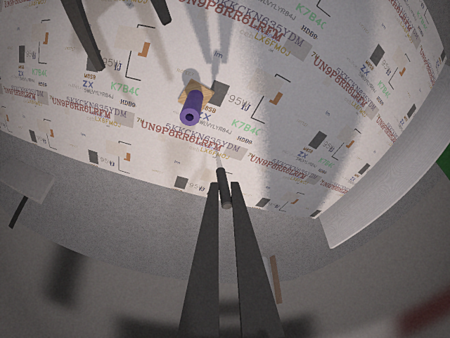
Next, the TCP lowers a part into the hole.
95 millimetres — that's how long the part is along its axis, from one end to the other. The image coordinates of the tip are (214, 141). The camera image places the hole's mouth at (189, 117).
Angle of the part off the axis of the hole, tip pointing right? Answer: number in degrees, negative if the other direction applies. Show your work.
Tip at (214, 141)
50 mm back along its center line: (220, 168)
If it were straight, that would be at (214, 172)
The difference has a component of 4.5 px right
At about 1.08 px/mm, that's 4.5 / 1.08 = 4.2 mm
Its tail end leans asin(4.2 / 50) = 5° that way, so its tip points left
Answer: -5
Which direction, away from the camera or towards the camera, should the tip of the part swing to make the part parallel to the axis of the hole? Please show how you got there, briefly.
Tip at (214, 141)
50 mm back along its center line: (220, 168)
If it were straight, that would be at (214, 172)
The difference has a component of 4.3 px towards the camera
At about 0.79 px/mm, that's 4.3 / 0.79 = 5.4 mm
Its tail end leans asin(5.4 / 50) = 6° that way, so its tip points away from the camera
Answer: Towards
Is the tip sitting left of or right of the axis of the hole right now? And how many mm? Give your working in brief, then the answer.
Tip at (214, 141), hole at (189, 117)
Gap along the axis ≈ 10.7 mm
Pushed straight in, it lands at (214, 136)
Its miss has a component of 27.7 px right
Scale that way ≈ 0.87 px/mm
Offset = 27.7 / 0.87 = 31.8 mm
Answer: Right, 31.8 mm
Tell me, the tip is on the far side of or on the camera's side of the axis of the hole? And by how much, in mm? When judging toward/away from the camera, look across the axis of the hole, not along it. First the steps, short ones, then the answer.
Tip at (214, 141), hole at (189, 117)
Gap along the axis ≈ 10.7 mm
Pushed straight in, it lands at (214, 136)
Its miss has a component of 16.1 px away from the camera
Scale that way ≈ 0.75 px/mm
Offset = 16.1 / 0.75 = 21.5 mm
Answer: Far side, 21.5 mm
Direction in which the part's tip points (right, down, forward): [-0.14, -0.61, 0.78]
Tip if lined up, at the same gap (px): (188, 121)
